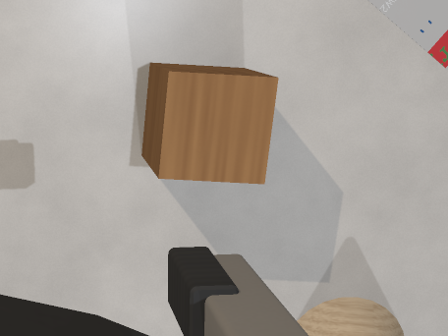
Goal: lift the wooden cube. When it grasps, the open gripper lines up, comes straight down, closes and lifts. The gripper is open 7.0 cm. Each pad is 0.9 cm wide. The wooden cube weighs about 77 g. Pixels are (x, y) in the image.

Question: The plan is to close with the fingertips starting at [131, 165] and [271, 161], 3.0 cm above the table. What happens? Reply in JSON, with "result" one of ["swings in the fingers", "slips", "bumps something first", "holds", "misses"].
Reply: {"result": "holds"}
